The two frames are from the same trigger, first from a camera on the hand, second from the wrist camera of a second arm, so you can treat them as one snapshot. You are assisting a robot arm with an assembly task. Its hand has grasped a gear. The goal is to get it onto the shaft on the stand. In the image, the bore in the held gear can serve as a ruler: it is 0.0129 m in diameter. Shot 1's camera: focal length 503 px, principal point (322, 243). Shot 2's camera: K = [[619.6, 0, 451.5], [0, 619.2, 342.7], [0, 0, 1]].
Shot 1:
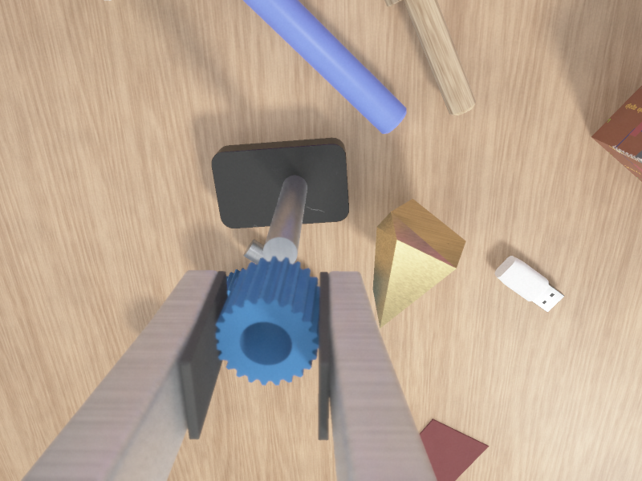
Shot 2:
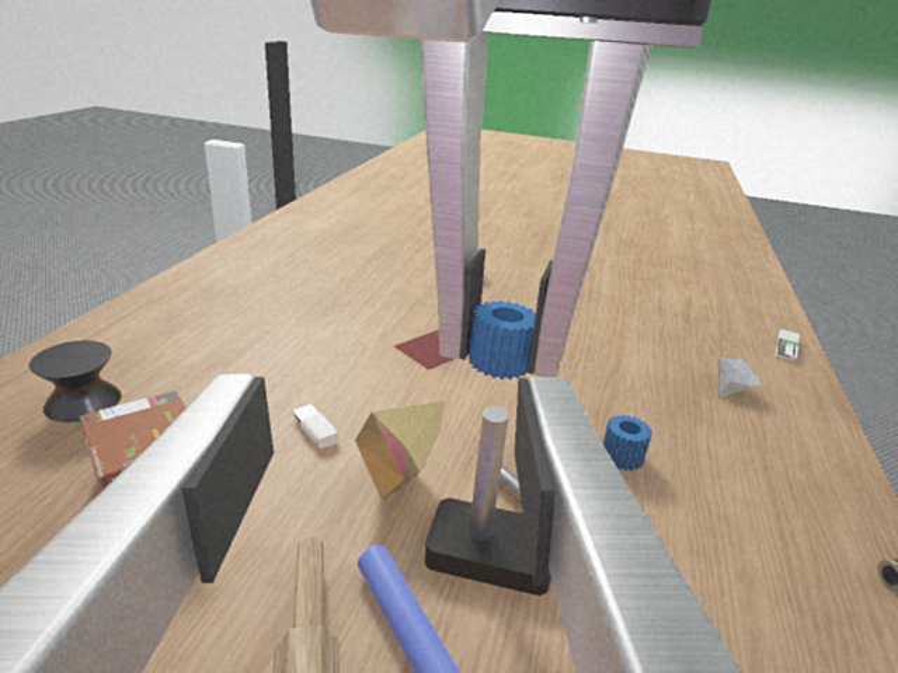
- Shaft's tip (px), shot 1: (280, 253)
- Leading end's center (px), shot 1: (278, 296)
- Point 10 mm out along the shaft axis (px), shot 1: (277, 267)
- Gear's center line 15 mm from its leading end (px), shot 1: (270, 327)
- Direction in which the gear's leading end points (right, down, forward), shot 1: [0.06, -0.43, 0.90]
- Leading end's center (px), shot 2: (499, 362)
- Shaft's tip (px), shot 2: (495, 414)
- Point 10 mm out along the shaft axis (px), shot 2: (498, 394)
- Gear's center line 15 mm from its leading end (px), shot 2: (505, 330)
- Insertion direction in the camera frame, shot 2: [-0.07, 0.87, 0.49]
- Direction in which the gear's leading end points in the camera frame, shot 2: [-0.11, 0.87, 0.49]
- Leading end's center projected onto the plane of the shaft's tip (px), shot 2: (493, 410)
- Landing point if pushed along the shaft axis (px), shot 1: (285, 260)
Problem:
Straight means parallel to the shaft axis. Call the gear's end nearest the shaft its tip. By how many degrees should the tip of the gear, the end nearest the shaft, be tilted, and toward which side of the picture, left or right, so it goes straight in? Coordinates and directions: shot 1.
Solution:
2° to the left
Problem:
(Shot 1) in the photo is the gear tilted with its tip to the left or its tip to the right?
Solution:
right
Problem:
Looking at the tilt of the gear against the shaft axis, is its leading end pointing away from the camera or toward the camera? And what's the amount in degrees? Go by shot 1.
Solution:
1° toward
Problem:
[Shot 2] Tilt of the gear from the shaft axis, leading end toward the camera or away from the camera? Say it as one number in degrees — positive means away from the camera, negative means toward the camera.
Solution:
-1
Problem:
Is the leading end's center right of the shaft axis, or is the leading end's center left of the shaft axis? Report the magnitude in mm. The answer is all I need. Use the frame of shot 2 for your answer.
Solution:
1.1 mm left
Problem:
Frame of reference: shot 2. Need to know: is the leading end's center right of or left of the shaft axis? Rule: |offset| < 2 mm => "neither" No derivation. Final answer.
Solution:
neither
